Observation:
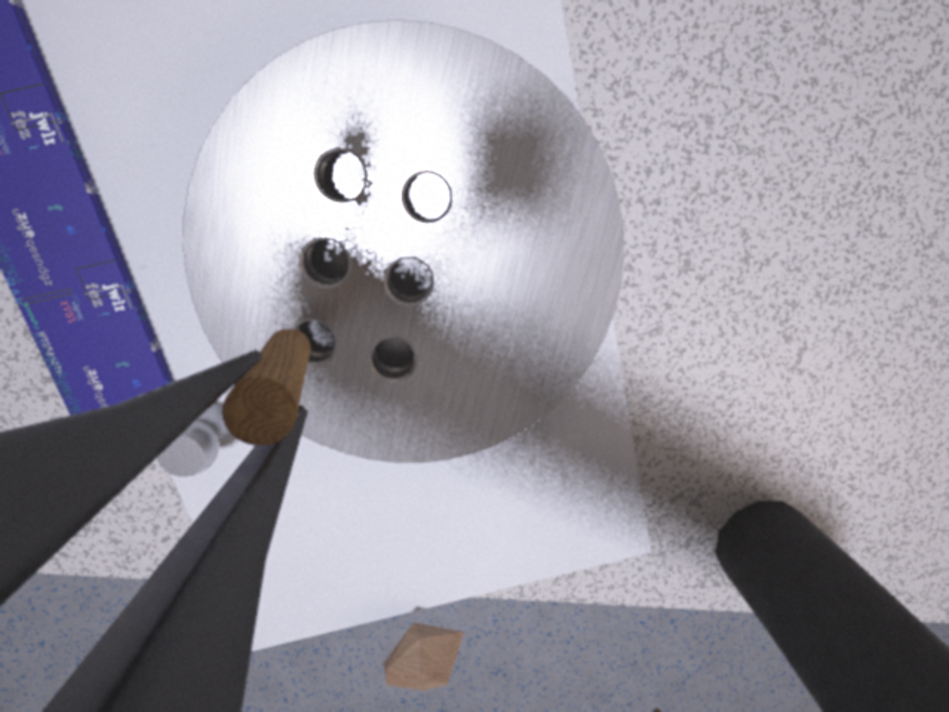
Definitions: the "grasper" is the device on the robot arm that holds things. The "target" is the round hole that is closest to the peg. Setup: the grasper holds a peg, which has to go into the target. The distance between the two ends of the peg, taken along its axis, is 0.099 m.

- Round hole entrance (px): x=312, y=342
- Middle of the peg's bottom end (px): x=288, y=348
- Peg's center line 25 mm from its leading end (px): x=283, y=359
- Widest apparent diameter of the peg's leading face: 44 px
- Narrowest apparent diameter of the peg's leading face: 41 px
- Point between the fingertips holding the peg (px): x=269, y=389
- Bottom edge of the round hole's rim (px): x=314, y=363
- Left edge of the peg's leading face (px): x=266, y=350
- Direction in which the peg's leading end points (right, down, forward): [-0.25, -0.17, 0.95]
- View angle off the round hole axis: 19°
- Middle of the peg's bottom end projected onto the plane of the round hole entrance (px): x=304, y=331
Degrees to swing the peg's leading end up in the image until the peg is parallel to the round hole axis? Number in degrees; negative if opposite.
7
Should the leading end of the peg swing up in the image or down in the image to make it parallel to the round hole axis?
Up
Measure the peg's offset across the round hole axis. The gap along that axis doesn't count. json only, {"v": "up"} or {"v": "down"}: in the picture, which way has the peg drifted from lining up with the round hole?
{"v": "up"}
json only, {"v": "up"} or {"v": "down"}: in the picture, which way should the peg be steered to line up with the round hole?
{"v": "down"}
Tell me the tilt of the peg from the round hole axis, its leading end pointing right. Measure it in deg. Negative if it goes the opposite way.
-10
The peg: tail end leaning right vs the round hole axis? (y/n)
Yes
